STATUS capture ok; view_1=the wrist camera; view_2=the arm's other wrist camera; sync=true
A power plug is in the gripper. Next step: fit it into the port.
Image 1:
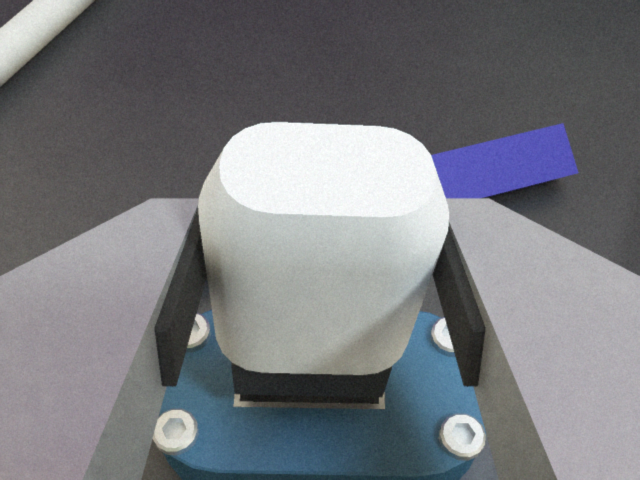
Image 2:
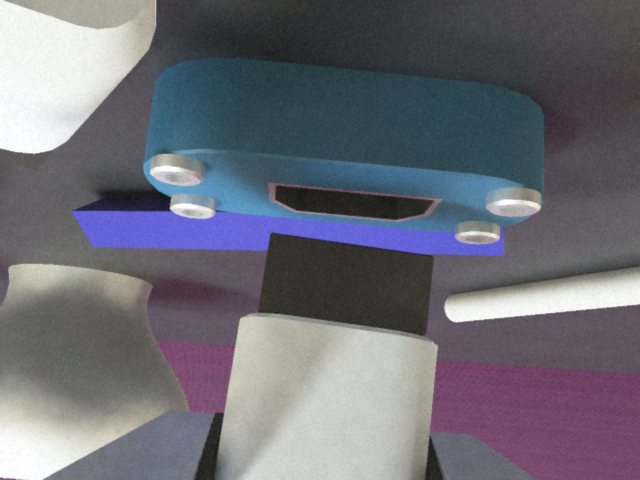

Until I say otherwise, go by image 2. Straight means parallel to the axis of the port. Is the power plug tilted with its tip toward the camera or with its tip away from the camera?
It's tilted 2° with its tip away from the camera.
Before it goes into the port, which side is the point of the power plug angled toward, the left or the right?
It's angled toward the right.
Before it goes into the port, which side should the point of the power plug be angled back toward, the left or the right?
It should be angled back toward the left.
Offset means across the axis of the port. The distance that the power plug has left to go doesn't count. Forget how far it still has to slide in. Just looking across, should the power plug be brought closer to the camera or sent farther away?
farther away
